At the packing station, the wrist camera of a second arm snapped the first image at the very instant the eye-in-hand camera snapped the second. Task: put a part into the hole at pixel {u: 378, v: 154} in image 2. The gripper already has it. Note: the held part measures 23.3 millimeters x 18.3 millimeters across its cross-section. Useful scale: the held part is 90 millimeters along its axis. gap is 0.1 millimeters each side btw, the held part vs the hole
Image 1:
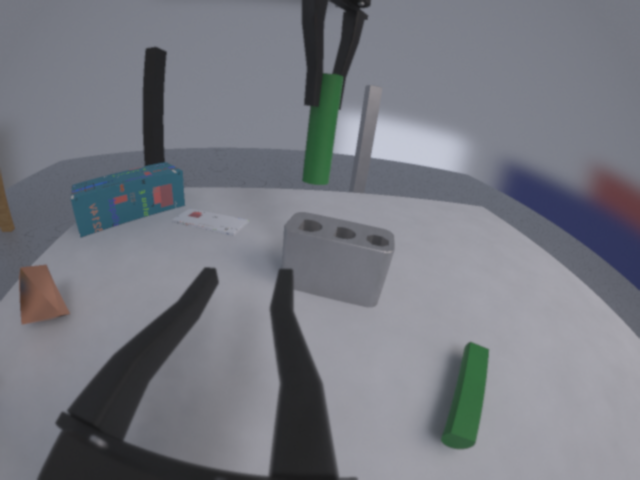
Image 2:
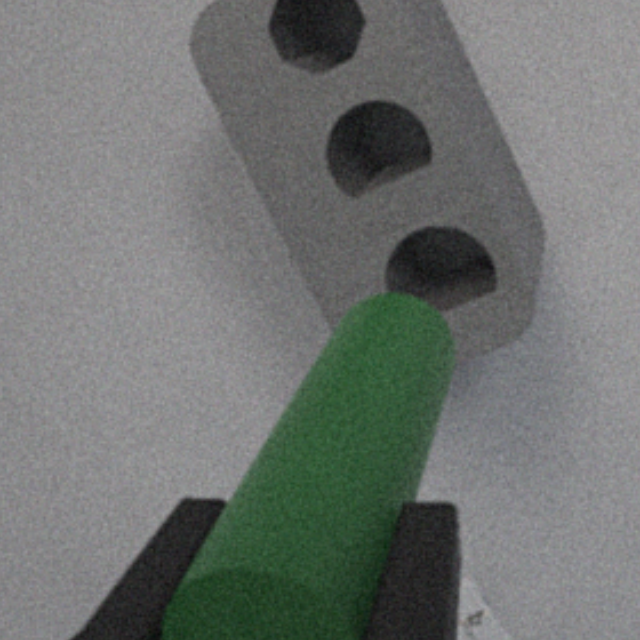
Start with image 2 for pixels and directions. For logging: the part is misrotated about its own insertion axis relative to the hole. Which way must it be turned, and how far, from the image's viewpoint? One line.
counterclockwise 23.2 degrees
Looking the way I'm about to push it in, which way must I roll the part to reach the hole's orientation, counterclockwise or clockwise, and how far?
Counterclockwise, 23.2°.
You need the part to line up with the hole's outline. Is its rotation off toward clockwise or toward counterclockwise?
It's off toward clockwise.
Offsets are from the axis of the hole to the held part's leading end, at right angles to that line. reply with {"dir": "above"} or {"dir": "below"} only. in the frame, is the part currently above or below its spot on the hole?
{"dir": "below"}
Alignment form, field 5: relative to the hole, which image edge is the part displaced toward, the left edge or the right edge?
Right edge
